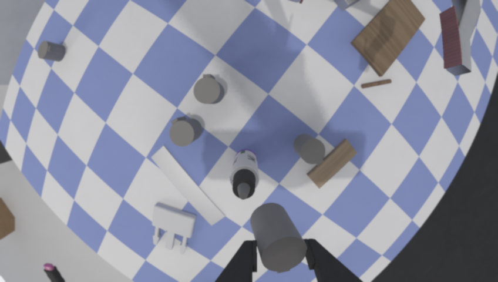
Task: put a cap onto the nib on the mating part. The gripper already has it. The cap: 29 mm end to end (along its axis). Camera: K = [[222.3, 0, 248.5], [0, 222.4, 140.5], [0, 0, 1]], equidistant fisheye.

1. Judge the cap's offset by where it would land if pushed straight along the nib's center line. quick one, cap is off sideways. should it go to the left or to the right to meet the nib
to the left
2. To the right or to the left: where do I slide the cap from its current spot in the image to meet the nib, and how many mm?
To the left, 12.2 mm
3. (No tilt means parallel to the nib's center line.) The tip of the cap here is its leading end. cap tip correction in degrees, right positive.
9
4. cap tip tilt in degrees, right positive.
-9
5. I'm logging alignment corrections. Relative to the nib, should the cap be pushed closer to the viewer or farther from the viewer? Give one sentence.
It should be pushed closer to the viewer.
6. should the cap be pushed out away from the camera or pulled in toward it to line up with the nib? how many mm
pulled in toward the camera, 10.8 mm
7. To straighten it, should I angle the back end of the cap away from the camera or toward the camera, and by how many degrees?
Toward the camera, 4 degrees
